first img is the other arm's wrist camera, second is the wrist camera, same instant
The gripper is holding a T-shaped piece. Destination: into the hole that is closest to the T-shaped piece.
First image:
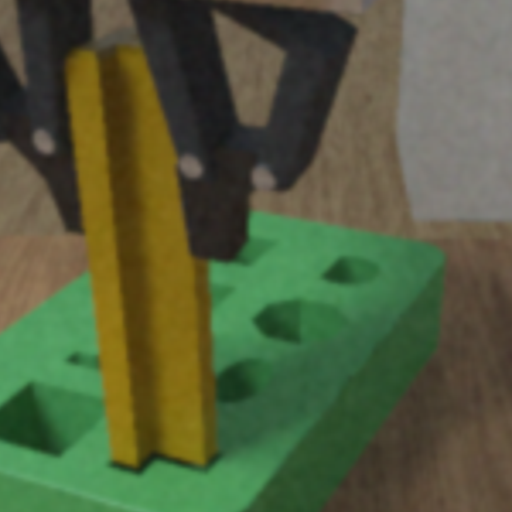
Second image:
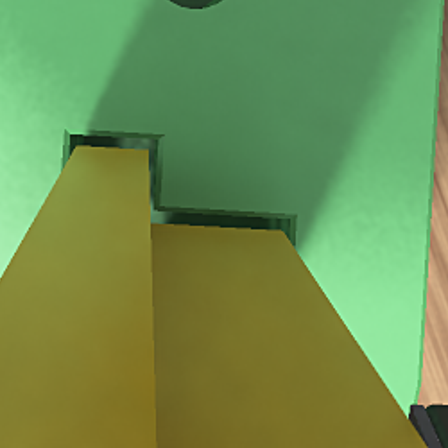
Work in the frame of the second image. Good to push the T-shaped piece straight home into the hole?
Yes. It's lined up and straight, so slide it straight in.
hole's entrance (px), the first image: (173, 451)
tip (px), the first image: (172, 451)
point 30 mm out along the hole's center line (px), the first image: (163, 341)
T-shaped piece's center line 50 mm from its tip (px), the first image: (158, 257)
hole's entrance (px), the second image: (175, 255)
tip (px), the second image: (174, 256)
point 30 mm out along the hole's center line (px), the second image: (184, 339)
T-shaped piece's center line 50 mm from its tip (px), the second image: (197, 432)
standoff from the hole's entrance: 0.2 mm
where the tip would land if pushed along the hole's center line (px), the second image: (174, 256)
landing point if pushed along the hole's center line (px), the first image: (172, 451)
